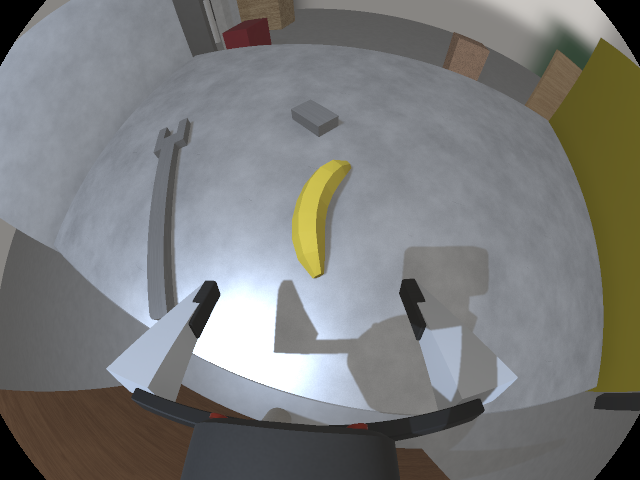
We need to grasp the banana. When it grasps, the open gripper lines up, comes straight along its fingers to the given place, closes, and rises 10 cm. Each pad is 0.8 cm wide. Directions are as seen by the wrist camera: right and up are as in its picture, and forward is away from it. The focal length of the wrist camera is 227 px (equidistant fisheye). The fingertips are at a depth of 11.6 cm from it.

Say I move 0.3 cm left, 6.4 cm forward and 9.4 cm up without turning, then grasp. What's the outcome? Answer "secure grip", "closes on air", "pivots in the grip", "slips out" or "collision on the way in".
closes on air

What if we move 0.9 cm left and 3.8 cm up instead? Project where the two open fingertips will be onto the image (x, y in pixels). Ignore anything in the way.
(203, 219) and (384, 214)

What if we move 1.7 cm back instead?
(205, 294) and (412, 293)
